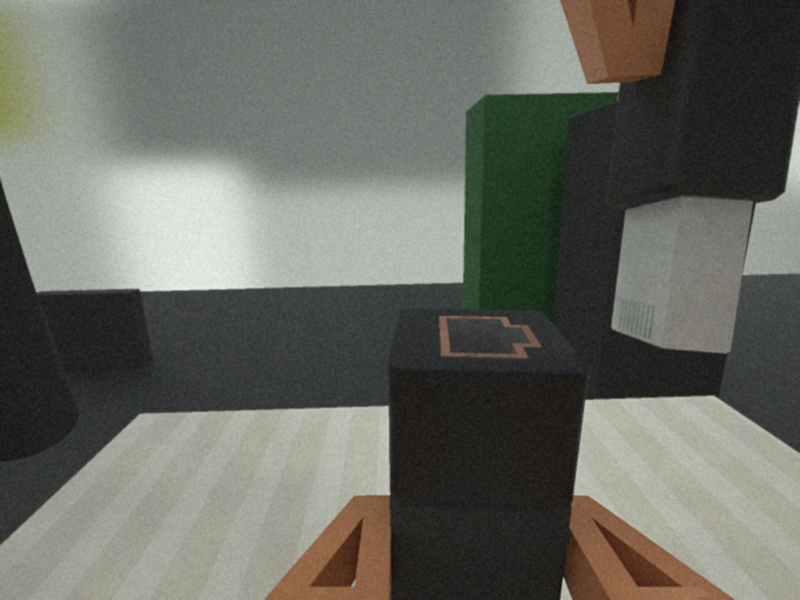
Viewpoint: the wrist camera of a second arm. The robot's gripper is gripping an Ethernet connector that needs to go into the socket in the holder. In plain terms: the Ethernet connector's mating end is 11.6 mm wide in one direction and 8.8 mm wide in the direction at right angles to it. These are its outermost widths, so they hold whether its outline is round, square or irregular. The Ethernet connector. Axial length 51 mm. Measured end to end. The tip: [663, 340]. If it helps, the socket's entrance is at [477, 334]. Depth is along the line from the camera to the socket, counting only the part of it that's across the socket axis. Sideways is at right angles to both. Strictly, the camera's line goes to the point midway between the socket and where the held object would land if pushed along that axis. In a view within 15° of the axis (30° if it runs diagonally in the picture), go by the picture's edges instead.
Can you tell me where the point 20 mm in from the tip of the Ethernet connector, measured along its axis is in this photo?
[688, 156]
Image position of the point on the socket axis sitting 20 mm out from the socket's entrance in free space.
[486, 167]
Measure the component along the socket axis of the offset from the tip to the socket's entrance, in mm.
1.3
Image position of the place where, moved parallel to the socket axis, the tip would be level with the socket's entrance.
[661, 351]
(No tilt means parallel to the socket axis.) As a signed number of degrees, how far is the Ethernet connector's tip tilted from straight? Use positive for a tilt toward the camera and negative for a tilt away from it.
+11°
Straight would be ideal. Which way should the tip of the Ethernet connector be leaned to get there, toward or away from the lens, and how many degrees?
Away from the lens, 11°
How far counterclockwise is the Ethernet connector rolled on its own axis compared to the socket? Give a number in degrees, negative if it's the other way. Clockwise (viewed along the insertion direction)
0
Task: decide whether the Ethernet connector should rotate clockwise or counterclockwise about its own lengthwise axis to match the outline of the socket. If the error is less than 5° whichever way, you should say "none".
none
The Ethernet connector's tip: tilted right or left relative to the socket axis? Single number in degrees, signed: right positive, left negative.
0
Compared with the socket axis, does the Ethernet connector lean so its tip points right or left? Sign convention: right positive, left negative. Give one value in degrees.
0
